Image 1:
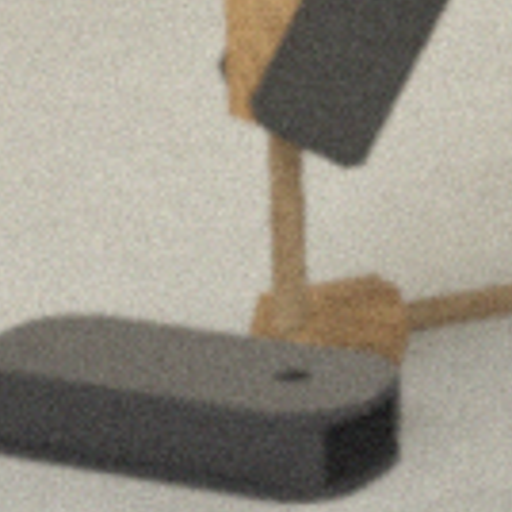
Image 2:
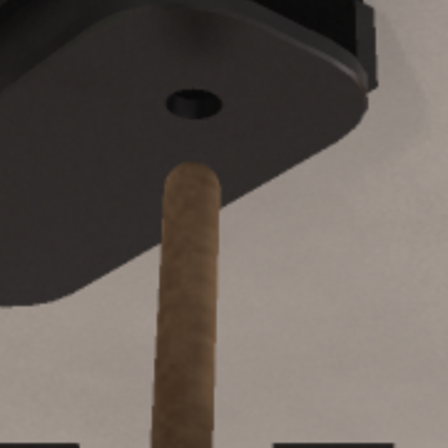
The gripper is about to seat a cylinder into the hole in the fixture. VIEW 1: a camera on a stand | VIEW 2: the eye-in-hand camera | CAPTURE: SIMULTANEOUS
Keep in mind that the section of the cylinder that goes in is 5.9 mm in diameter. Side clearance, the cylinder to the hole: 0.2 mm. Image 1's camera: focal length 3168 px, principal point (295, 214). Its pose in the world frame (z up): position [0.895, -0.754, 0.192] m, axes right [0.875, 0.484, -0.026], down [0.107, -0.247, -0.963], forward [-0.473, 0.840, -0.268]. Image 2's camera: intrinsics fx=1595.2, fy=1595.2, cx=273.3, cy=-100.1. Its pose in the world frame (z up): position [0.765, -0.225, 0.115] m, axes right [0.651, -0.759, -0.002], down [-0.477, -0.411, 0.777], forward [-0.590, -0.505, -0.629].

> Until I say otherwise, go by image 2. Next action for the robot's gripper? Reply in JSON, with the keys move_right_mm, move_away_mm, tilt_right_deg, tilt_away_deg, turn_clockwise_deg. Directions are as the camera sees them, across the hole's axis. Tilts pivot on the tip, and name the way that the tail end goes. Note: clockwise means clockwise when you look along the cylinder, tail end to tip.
{"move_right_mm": -0.2, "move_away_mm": 0.0, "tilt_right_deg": 0, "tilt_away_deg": 0, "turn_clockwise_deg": 0}
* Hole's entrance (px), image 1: (292, 376)
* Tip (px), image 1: (290, 333)
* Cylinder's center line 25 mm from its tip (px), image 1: (286, 187)
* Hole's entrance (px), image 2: (193, 104)
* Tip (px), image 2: (193, 165)
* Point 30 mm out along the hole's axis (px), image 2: (183, 370)
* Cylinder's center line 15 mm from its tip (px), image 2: (187, 298)
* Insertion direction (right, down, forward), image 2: [0.00, -0.78, 0.63]
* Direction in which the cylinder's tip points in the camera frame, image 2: [0.00, -0.78, 0.63]
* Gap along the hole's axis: 7.5 mm
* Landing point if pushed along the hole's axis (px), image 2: (195, 104)
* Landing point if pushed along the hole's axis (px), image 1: (292, 376)
